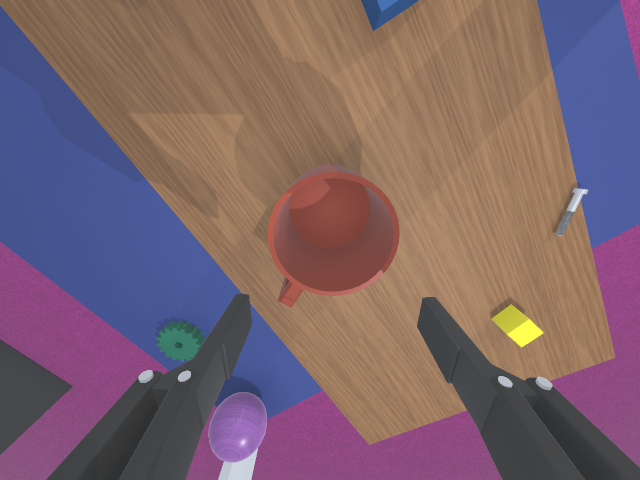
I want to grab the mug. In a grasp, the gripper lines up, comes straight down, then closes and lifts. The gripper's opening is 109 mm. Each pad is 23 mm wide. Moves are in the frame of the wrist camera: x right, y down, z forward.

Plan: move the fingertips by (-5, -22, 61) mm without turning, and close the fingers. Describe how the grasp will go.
It's held firmly, and lifts cleanly.

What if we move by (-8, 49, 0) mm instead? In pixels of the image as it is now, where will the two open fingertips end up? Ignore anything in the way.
(237, 385) and (406, 388)

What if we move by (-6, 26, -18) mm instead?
(230, 364) and (421, 367)

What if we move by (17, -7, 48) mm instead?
(287, 283) and (415, 286)

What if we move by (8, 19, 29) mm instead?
(271, 323) and (413, 325)

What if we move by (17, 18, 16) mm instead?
(281, 327) and (433, 330)

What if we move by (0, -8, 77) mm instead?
(273, 277) and (386, 279)

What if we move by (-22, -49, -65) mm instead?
(142, 230) and (434, 234)

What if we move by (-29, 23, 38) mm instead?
(228, 324) and (363, 326)
